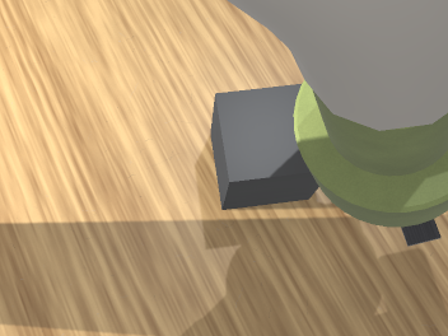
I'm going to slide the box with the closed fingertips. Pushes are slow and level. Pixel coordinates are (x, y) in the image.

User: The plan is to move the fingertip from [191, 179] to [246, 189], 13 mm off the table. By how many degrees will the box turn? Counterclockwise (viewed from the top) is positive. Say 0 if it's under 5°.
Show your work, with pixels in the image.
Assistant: In the image, it goes mostly right.
The center of mass is at [264, 149]. Projected to the push's height, it's at [260, 160].
The push's line passes below the center of mass.
Pushing right, below the center of mass, turns it counterclockwise.
Answer: 17
